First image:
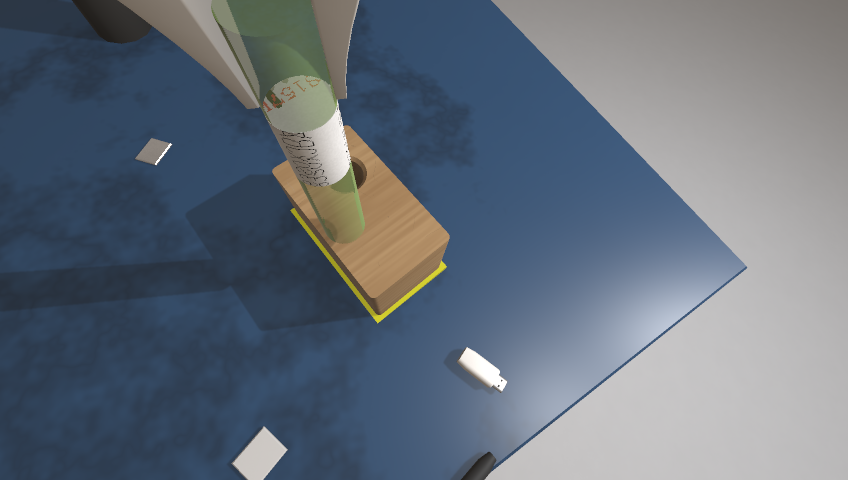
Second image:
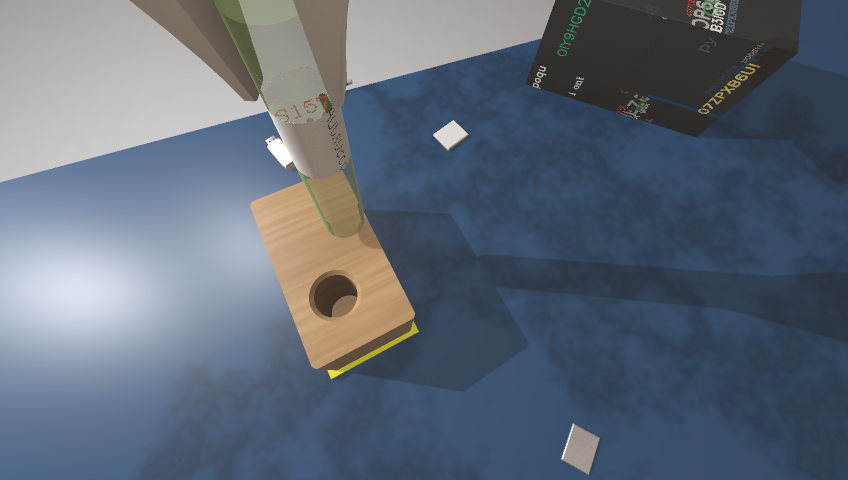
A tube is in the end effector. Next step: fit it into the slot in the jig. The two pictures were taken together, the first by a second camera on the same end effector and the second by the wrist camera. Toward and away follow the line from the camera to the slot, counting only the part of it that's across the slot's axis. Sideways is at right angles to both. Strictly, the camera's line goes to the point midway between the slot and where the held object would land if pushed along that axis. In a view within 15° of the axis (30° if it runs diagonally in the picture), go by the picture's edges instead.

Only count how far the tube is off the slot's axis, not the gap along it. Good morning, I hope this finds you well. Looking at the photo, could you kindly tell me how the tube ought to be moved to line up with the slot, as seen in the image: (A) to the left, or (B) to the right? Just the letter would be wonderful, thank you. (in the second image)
A
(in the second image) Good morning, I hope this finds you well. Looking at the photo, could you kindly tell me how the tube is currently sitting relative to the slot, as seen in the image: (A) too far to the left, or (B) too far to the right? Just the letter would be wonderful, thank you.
B
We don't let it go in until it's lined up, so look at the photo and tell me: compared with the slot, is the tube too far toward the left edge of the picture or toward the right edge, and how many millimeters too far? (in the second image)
Toward the right edge, 20 mm
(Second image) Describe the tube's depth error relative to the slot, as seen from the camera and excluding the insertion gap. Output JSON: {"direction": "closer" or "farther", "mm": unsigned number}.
{"direction": "farther", "mm": 30}
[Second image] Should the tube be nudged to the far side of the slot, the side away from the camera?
No
